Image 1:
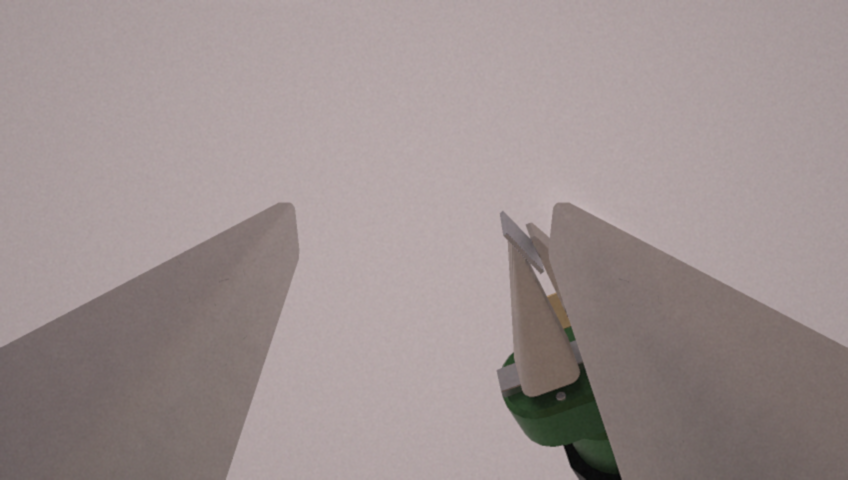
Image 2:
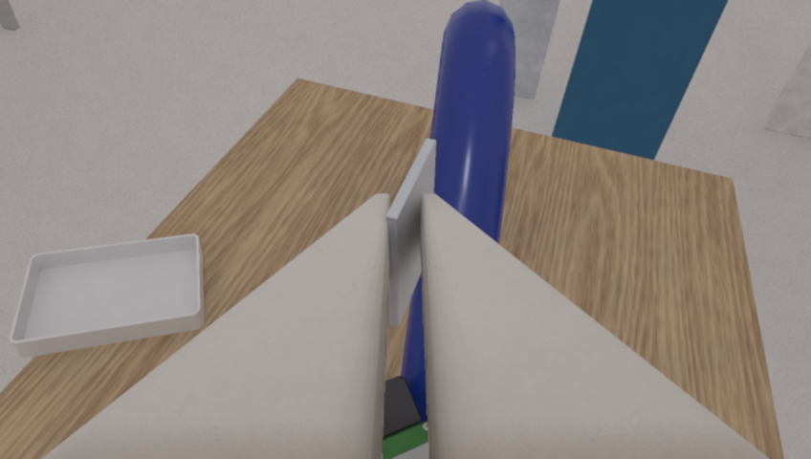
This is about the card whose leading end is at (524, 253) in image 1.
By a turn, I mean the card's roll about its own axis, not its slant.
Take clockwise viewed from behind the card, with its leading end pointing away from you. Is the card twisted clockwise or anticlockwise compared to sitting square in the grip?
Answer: clockwise

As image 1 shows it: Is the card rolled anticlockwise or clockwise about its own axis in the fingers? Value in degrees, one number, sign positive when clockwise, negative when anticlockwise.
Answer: -18

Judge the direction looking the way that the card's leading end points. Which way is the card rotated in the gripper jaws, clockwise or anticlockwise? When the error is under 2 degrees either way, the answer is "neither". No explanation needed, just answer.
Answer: clockwise

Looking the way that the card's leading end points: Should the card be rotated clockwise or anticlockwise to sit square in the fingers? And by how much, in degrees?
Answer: anticlockwise, 18 degrees

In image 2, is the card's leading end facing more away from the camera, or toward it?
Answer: away
